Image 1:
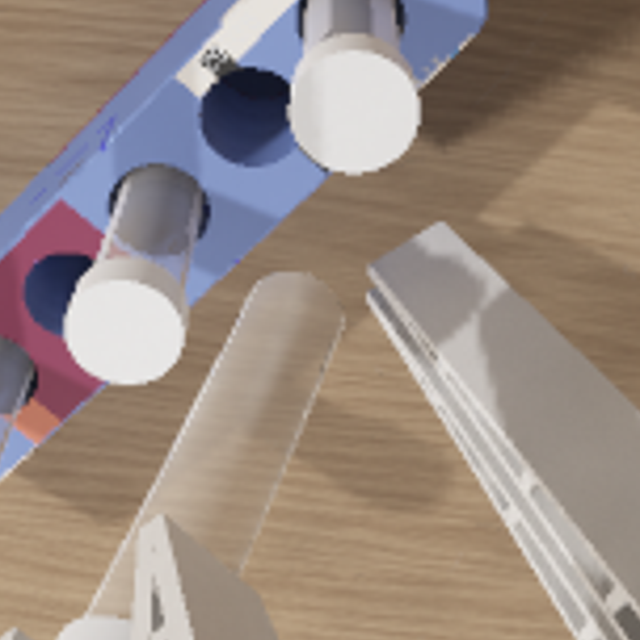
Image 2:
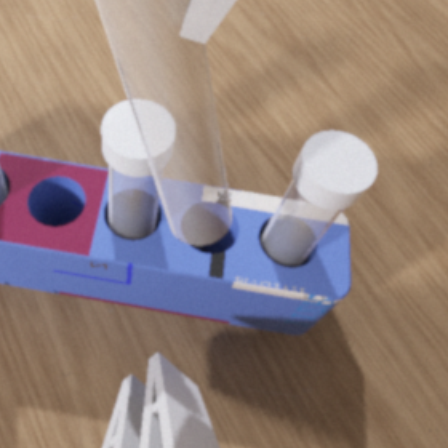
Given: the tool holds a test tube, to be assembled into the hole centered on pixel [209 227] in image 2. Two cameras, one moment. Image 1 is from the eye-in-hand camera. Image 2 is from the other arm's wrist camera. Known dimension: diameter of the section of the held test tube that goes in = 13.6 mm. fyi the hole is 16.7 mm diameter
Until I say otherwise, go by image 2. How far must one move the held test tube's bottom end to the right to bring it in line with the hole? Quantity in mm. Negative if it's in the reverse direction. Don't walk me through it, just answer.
2.6
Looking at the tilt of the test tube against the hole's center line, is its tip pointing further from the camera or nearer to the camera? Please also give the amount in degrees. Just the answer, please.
nearer, 1°
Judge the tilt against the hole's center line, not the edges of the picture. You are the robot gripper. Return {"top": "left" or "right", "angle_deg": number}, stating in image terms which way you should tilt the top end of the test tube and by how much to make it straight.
{"top": "right", "angle_deg": 16}
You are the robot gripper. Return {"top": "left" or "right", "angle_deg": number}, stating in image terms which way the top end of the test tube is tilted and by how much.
{"top": "left", "angle_deg": 16}
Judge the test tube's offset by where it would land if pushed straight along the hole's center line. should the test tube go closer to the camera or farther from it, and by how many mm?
farther from the camera, 17.1 mm
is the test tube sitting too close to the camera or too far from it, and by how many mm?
too close to the camera, 17.1 mm
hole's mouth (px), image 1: (252, 118)
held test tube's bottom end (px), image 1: (298, 307)
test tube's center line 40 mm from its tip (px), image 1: (207, 505)
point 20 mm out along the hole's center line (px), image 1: (244, 167)
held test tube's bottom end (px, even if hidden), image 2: (201, 220)
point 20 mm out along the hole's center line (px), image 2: (222, 191)
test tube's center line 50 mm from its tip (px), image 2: (155, 33)
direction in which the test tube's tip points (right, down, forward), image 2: [0.21, 0.58, 0.79]
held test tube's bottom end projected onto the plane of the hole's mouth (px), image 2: (183, 277)
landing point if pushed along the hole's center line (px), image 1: (304, 207)
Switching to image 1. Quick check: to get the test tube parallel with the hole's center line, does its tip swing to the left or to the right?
left
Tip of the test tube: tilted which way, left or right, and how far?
12° to the right
